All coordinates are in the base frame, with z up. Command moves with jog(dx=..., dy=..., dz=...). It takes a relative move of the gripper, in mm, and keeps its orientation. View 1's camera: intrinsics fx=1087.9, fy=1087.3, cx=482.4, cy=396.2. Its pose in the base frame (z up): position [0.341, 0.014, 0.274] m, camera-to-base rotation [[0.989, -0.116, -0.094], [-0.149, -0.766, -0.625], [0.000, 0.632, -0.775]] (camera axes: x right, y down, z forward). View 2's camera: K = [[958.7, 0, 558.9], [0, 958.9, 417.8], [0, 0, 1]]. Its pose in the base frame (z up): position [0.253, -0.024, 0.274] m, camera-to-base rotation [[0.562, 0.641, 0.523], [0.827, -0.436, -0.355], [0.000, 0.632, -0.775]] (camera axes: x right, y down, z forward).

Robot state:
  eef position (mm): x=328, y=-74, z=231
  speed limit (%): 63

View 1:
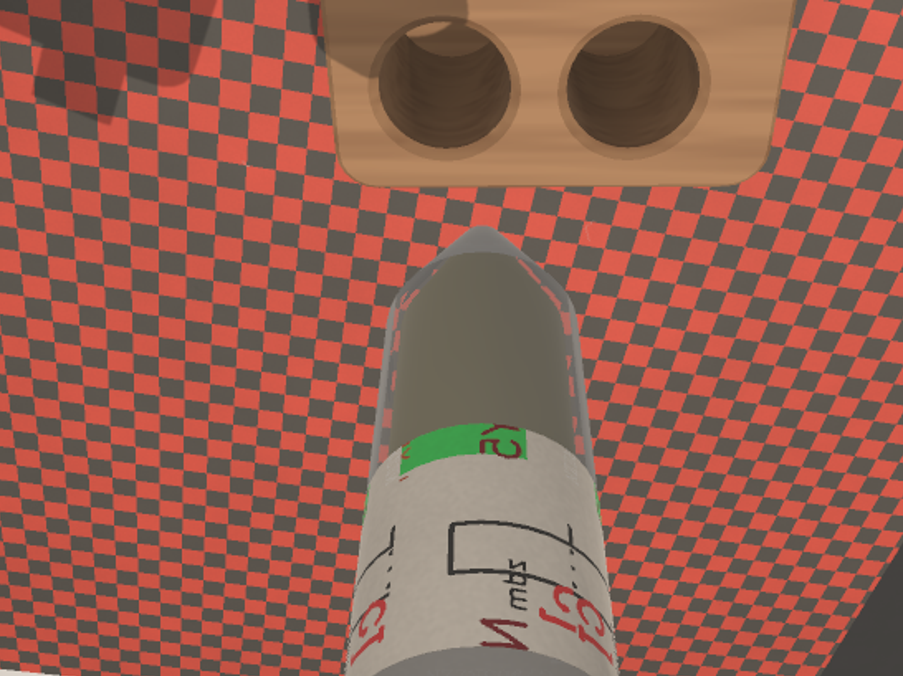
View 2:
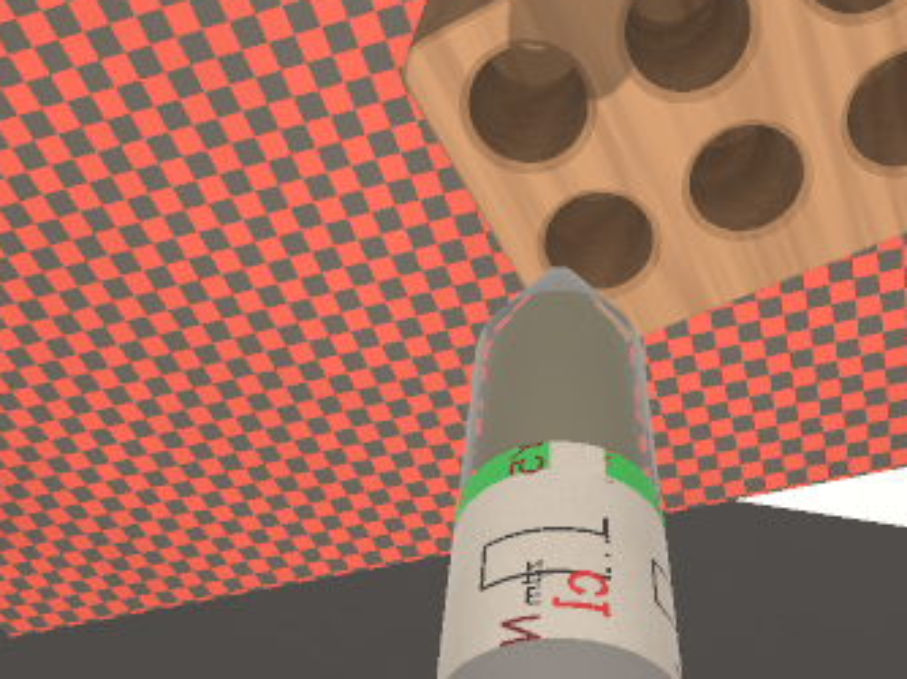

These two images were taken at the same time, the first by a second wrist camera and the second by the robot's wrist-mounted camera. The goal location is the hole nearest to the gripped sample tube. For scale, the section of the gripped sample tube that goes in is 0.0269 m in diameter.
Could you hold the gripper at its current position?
jog(dx=0, dy=0, dz=0)
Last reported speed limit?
63%
